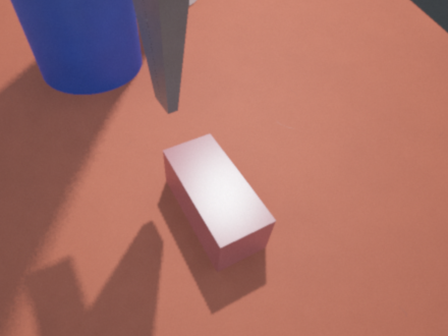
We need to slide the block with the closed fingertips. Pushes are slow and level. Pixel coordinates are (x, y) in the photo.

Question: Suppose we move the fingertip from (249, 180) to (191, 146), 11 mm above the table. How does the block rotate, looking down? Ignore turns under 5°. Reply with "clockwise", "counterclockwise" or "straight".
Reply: counterclockwise
